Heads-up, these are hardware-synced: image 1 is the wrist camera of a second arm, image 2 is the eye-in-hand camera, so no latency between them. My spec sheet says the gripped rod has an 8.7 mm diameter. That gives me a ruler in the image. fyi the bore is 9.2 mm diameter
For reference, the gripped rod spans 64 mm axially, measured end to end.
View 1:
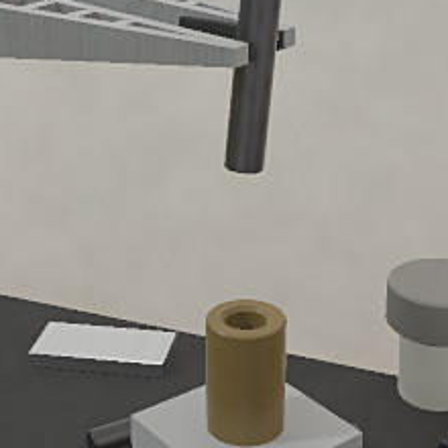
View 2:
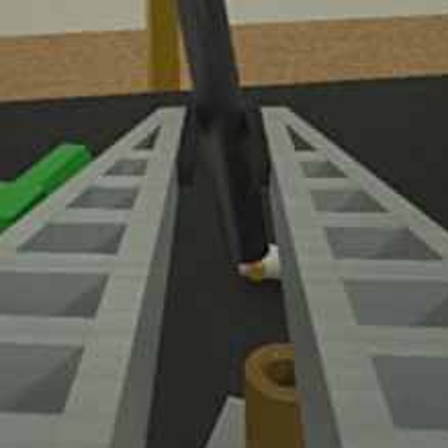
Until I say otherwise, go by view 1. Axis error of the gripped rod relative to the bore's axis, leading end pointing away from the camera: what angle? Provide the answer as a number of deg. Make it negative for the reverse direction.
-8
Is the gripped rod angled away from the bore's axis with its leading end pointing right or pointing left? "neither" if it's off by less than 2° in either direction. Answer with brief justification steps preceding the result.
Leading end at (243, 169)
30 mm back along its center line: (257, 31)
If it were straight, that would be at (244, 34)
The difference has a component of 12.9 px right
At about 4.77 px/mm, that's 12.9 / 4.77 = 2.7 mm
Its top leans asin(2.7 / 30) = 5° that way, so its leading end points left
Answer: Left
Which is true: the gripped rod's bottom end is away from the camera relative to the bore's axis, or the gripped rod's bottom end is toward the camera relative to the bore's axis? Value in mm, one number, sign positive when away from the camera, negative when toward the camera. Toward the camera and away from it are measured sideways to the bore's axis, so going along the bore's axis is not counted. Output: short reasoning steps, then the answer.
View 1: leading end at (243, 169), bore at (246, 317)
View 2: leading end at (248, 254), bore at (286, 369)
Let g be the gap along the axis, d the offset away from view 1's camera, and s the offset to the right in view 1
s ≈ -0.7 mm
In view 1 it looks 31.7 mm out along the axis: 0.88 g + 0.47 d = 31.7
In view 2 it looks 19.5 mm out along the axis: 0.79 g - 0.39 d + 0.47 s = 19.5
Solving: g = 30.3 mm, d = 10.6 mm
Answer: 10.6
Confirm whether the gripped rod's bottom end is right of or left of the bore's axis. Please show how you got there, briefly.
Leading end at (243, 169), bore at (246, 317)
Gap along the axis ≈ 30.3 mm
Pushed straight in, it lands at (242, 294)
Its miss has a component of 3.3 px left
Scale that way ≈ 4.5 px/mm
Offset = 3.3 / 4.5 = 0.7 mm
Answer: Left
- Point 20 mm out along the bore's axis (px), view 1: (246, 233)
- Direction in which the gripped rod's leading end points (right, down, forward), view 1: [-0.09, 0.97, 0.21]
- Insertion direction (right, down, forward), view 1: [0.00, 0.94, 0.35]
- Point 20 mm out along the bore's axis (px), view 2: (288, 284)
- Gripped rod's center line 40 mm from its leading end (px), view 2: (210, 56)
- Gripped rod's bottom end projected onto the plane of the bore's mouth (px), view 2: (247, 389)
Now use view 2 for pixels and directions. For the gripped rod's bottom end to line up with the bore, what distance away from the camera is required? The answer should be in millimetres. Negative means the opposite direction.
7.1
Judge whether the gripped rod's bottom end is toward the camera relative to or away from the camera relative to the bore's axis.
Toward
